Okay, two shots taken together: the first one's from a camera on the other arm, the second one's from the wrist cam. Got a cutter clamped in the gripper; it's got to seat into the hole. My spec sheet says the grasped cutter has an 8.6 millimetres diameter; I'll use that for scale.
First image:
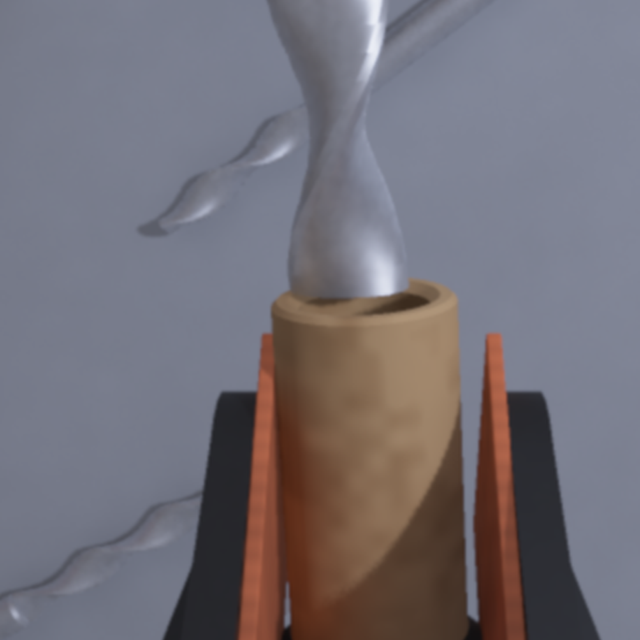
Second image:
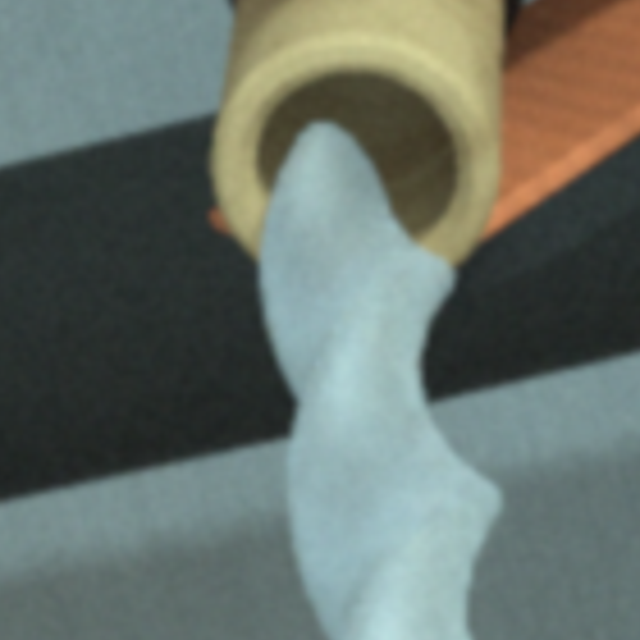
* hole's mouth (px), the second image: [356, 173]
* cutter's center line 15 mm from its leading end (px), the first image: [333, 82]
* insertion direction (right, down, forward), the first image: [0.04, 0.97, 0.24]
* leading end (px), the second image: [344, 205]
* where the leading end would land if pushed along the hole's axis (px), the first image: [349, 293]
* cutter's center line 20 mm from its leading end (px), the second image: [376, 394]
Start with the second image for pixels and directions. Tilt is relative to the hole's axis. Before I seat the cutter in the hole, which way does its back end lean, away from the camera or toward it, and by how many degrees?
Toward the camera, by 2 degrees.
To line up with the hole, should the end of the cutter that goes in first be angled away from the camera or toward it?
toward
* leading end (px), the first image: [349, 288]
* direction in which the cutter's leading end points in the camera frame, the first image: [0.06, 0.94, 0.34]
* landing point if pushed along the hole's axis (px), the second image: [345, 202]
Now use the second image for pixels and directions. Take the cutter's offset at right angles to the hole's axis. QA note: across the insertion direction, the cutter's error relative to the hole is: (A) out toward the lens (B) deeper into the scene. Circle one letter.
B
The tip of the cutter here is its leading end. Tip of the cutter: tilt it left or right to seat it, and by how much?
Right by 6°
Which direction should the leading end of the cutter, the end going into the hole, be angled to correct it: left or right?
right
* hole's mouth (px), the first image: [363, 296]
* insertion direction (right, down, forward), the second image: [-0.02, -0.60, 0.80]
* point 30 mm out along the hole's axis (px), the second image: [330, 486]
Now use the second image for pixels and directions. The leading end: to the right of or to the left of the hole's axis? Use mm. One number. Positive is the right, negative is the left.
-0.4
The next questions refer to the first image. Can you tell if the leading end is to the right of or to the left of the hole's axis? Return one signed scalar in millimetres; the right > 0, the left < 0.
-1.0
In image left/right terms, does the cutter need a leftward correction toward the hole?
No
